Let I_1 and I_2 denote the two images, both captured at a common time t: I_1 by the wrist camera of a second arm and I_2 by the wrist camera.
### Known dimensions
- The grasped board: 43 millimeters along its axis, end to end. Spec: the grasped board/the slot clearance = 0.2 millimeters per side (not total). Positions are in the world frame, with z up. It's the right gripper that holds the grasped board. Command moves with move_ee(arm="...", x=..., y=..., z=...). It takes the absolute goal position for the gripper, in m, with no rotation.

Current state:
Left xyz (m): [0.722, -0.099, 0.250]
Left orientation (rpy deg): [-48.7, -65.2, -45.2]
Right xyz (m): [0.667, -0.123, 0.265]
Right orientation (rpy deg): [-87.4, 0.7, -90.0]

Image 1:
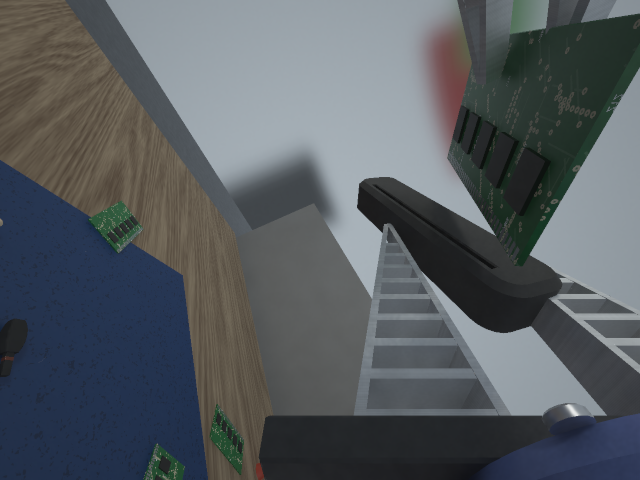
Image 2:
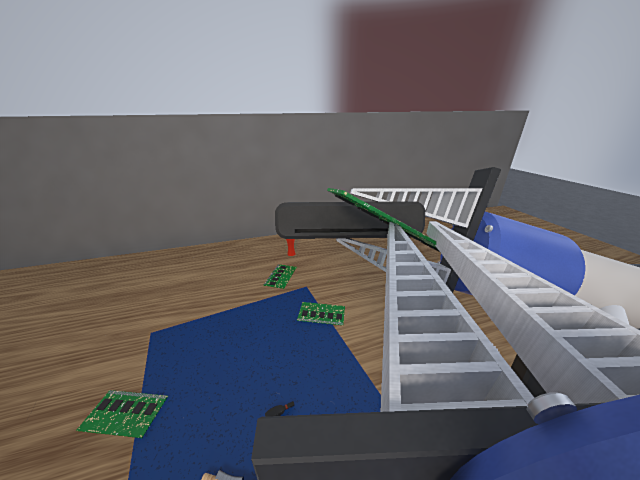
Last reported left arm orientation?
[-48.7, -65.2, -45.2]
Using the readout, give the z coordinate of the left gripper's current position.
0.250
